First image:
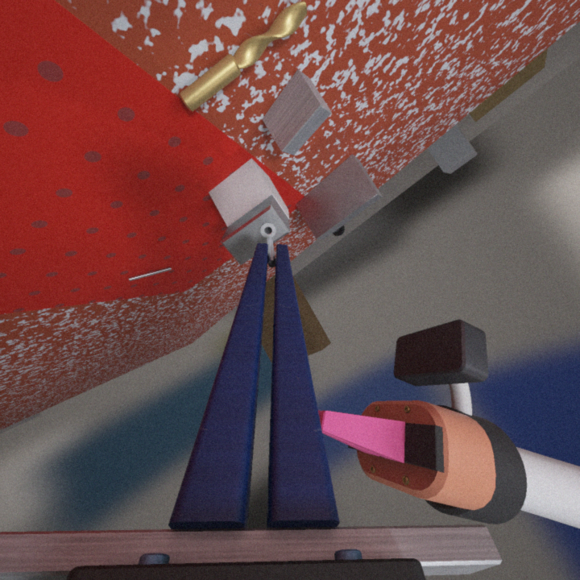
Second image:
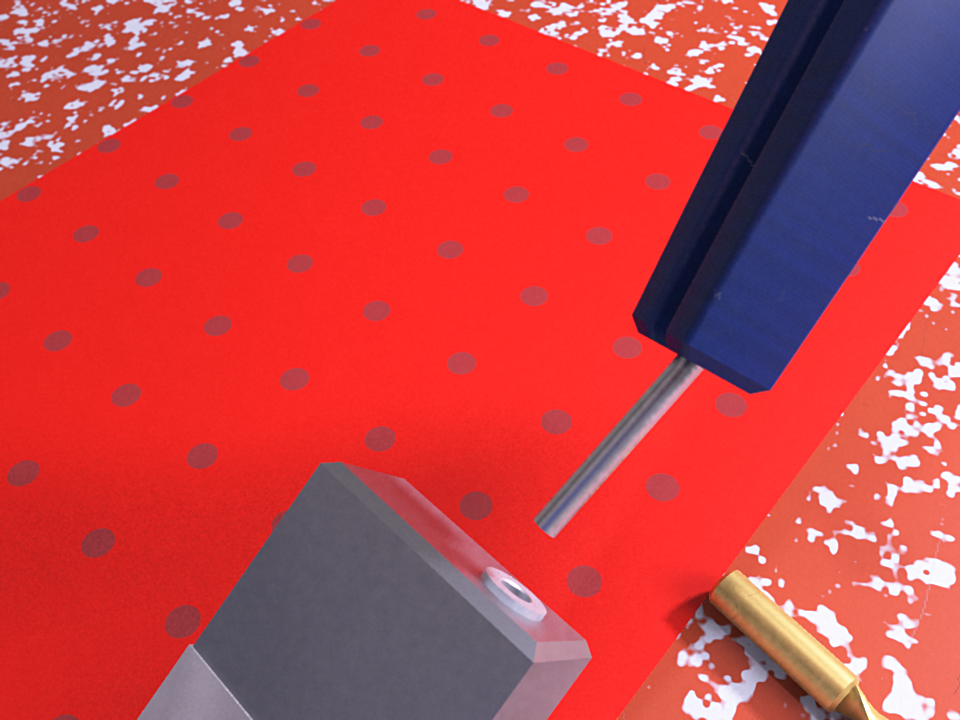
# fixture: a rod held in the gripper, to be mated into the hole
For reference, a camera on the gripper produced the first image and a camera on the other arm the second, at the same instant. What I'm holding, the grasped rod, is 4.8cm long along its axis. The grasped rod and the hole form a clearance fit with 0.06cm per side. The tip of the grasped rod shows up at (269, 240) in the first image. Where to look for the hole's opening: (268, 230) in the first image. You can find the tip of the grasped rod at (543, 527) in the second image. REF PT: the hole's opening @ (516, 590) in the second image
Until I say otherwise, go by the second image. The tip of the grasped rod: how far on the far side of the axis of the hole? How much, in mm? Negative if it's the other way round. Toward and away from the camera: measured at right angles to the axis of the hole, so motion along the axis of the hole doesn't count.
-2.9
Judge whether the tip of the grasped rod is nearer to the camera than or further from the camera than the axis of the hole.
nearer
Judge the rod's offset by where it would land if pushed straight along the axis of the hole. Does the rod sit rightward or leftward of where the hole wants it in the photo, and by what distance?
Leftward, 2.1 mm
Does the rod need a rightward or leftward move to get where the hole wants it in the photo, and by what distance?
Rightward, 2.1 mm
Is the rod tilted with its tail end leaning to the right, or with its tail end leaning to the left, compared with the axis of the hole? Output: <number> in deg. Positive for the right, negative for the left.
6
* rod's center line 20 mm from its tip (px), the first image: (270, 248)
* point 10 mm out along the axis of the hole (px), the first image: (267, 235)
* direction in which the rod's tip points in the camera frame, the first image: [-0.10, -0.44, 0.90]
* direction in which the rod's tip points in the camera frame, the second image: [-0.65, 0.76, 0.09]
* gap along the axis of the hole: 10.7 mm
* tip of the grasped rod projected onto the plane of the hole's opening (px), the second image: (502, 585)
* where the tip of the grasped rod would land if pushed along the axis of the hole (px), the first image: (270, 235)
